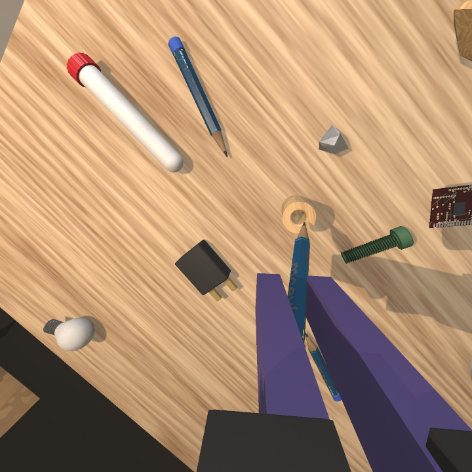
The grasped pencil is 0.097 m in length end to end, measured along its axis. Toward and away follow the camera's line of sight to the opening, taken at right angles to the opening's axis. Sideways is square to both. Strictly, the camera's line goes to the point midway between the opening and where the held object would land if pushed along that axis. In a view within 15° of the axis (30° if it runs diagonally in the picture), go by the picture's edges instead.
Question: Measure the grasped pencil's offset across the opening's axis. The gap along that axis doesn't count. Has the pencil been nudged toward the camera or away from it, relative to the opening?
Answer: Away from it
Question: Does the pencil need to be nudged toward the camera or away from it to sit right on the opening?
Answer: Toward it
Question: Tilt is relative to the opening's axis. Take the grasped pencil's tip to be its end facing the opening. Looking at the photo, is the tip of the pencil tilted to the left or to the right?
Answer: To the right.
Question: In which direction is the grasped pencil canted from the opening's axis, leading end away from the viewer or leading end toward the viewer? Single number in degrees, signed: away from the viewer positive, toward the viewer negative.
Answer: -17.4
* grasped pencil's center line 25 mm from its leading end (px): [302, 245]
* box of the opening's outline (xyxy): [291, 210, 306, 225]
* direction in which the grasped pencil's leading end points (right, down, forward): [0.28, -0.63, 0.72]
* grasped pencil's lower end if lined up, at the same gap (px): [299, 220]
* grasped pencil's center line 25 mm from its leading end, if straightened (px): [309, 232]
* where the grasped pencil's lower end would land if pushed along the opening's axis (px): [303, 220]
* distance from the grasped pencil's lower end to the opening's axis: 3.9 mm
